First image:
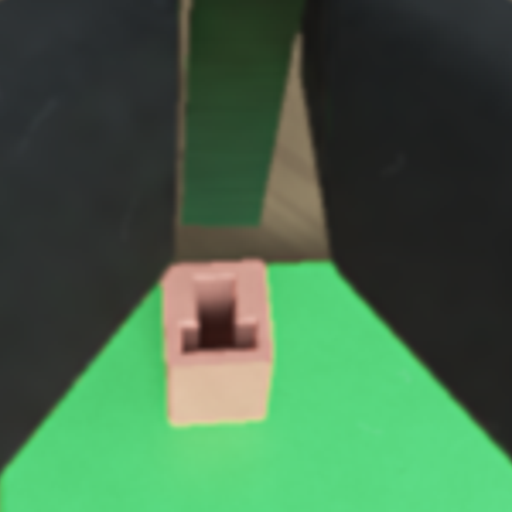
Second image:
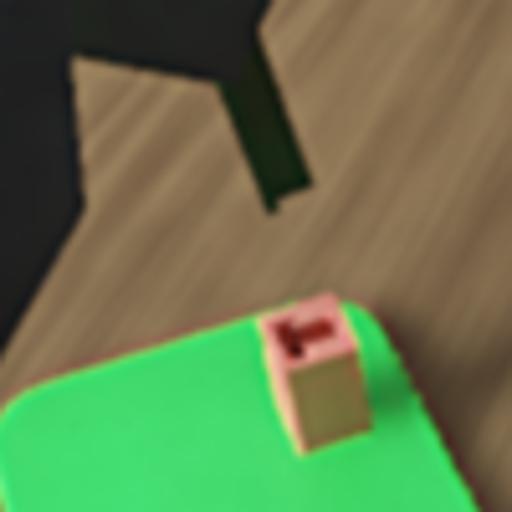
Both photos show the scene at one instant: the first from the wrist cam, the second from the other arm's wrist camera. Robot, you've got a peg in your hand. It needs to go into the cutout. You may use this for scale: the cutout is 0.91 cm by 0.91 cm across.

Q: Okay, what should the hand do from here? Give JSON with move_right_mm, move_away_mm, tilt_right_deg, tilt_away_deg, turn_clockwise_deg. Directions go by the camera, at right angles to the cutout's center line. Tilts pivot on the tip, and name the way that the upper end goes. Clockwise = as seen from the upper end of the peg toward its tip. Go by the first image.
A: {"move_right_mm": 0.2, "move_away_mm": -1.2, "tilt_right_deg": -1, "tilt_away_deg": 8, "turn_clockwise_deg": -4}
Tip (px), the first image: [220, 188]
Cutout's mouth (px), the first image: [216, 312]
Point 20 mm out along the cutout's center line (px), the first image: [220, 239]
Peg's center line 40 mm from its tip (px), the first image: [239, 10]
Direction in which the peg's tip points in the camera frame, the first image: [-0.03, 0.51, 0.86]
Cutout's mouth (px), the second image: [307, 332]
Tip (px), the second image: [287, 188]
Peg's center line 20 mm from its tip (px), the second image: [248, 86]
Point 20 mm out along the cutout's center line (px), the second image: [288, 238]
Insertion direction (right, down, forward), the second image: [0.04, 0.80, 0.60]
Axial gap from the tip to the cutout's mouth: 29.4 mm
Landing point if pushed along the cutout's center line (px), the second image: [314, 329]
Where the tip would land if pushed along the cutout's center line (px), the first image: [215, 303]
